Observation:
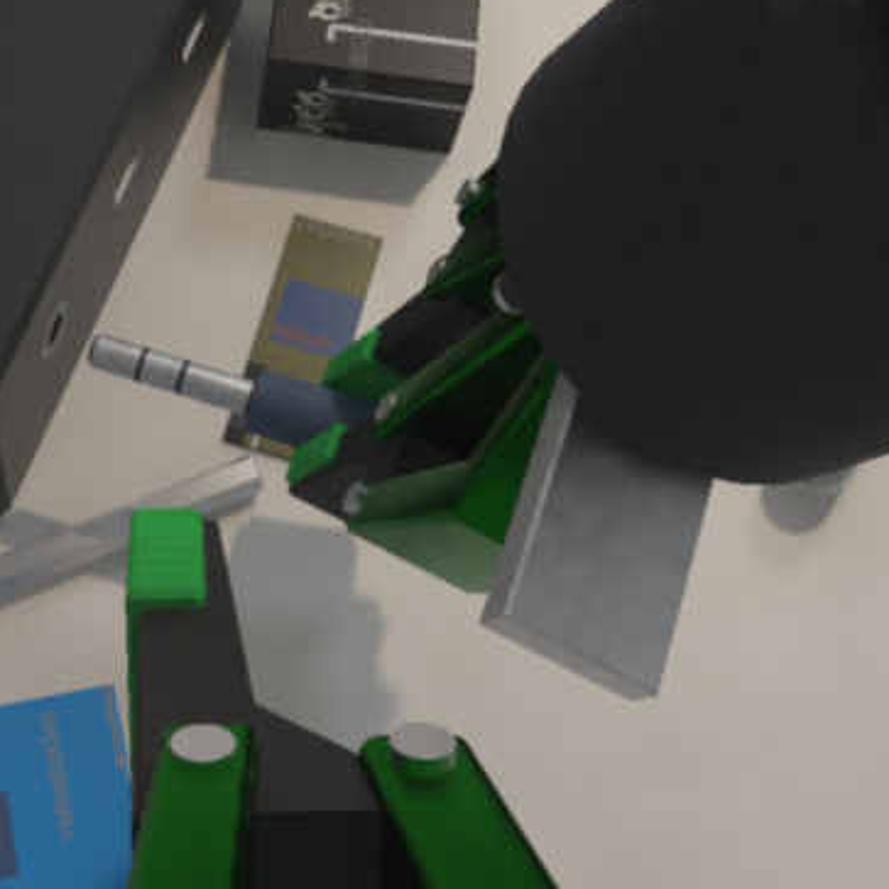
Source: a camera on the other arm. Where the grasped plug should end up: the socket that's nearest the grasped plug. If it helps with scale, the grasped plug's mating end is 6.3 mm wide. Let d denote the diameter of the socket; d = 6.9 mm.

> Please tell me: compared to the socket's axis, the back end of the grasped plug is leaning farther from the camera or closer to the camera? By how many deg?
farther, 0.9 degrees
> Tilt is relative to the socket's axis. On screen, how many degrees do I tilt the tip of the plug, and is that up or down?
2.8°, up
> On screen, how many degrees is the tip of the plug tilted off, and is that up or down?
2.8°, down
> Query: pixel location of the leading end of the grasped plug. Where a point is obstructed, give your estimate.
[91, 348]
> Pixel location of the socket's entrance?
[54, 330]
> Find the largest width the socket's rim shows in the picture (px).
39 px
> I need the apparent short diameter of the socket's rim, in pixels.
8 px
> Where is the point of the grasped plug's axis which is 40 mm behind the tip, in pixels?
[309, 417]
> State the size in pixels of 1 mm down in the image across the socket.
5.6
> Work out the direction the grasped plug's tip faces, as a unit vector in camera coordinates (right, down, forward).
[-0.95, -0.30, 0.12]
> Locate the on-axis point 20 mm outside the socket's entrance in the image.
[159, 368]
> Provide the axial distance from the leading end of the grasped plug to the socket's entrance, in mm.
7 mm
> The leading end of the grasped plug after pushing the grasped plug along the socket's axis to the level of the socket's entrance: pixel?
[52, 334]
